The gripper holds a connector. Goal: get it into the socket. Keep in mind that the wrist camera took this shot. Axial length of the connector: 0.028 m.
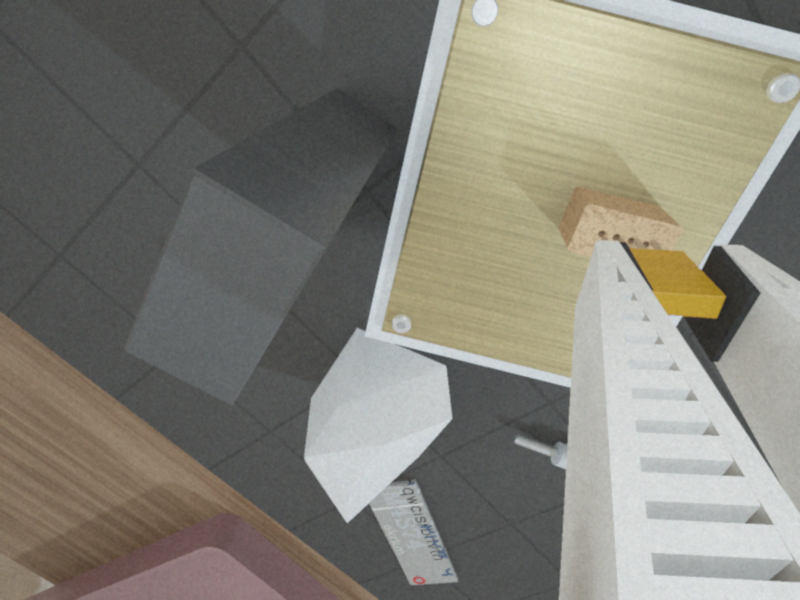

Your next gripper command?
Twist the connector 11° clockwise, as seen from its tail end. Shift the connector 1.1 mm down in the image. Then guide it straight in.
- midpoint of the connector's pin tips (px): (628, 240)
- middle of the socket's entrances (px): (624, 239)
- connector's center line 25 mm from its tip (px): (669, 295)
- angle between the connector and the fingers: 10°
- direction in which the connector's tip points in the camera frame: [0.11, -0.50, 0.86]
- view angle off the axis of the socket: 29°
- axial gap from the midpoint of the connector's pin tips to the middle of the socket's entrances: 3.2 mm
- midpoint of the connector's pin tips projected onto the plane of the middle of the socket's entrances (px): (624, 235)
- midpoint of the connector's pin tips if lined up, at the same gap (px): (628, 245)
